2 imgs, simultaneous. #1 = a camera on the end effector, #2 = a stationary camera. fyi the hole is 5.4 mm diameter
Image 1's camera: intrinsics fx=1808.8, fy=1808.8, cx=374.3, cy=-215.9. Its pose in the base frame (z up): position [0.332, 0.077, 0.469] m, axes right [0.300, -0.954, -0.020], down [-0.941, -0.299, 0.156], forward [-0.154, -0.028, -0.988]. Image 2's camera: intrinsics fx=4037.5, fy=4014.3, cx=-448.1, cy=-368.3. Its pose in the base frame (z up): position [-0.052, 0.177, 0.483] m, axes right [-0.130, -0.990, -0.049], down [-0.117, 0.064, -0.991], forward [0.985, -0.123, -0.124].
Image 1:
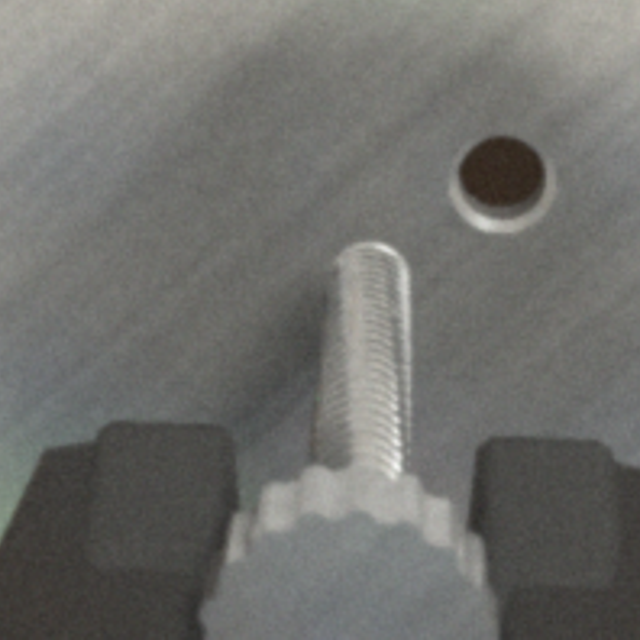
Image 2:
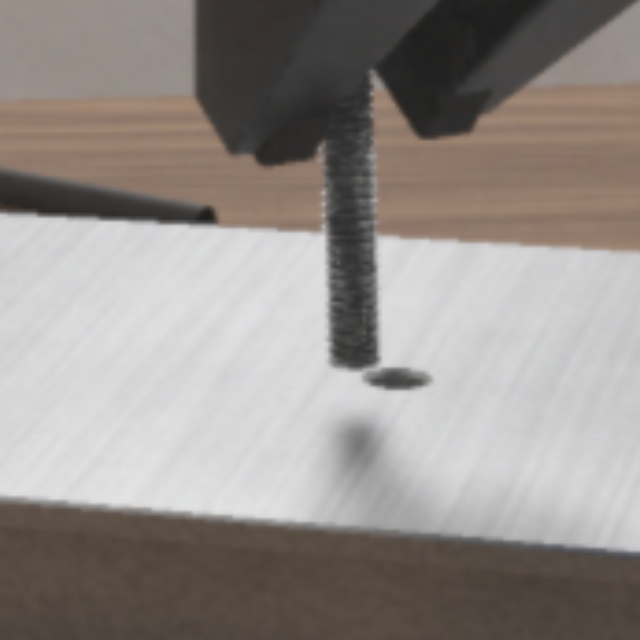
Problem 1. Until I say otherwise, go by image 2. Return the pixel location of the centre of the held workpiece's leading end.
[354, 363]
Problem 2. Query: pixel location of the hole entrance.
[397, 378]
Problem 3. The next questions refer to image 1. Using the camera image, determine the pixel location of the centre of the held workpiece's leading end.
[369, 280]
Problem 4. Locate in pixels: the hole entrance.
[502, 181]
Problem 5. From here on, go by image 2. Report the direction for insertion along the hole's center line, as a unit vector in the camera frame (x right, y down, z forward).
[0.05, 0.99, 0.12]
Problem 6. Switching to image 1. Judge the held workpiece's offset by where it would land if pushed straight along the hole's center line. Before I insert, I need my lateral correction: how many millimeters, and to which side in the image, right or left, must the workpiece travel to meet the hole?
8 mm, right
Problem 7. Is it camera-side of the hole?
No.
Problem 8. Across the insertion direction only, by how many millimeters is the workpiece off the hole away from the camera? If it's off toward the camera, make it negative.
+4 mm
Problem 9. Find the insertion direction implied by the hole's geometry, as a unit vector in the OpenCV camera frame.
[0.02, -0.16, 0.99]
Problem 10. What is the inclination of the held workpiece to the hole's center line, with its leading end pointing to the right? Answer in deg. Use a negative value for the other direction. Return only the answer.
0
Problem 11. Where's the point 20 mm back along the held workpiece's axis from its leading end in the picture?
[358, 458]
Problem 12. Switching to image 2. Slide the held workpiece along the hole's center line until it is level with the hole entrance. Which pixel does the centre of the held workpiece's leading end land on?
[355, 406]
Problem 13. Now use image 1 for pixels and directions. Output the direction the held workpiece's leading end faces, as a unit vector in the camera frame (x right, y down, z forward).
[0.02, -0.15, 0.99]
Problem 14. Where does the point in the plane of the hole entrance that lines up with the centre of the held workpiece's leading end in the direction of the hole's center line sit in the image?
[371, 251]
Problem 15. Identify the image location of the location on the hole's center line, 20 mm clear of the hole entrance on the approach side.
[522, 333]
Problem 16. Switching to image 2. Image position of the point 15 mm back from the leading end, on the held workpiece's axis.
[349, 201]
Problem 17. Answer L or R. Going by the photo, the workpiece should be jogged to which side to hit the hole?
R
